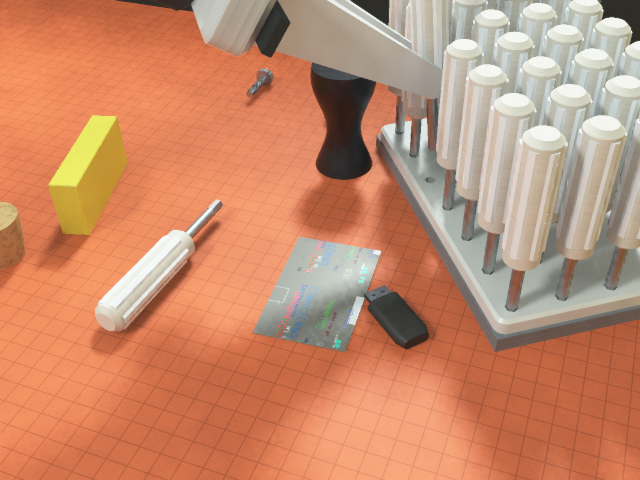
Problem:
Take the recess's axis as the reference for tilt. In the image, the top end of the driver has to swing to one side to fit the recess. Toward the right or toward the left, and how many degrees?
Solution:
Toward the right, 5.3°

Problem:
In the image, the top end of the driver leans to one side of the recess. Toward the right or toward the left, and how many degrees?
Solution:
Toward the left, 5.3°

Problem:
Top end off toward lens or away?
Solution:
toward

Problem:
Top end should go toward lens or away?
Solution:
away
